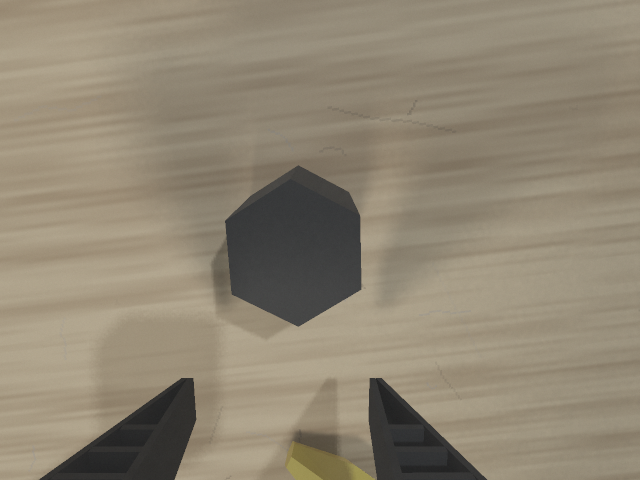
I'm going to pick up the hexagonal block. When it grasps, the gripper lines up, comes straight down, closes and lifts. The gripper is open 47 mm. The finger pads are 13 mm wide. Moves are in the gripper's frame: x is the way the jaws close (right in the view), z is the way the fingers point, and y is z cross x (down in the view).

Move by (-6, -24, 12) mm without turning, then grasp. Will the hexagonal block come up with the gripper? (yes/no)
no
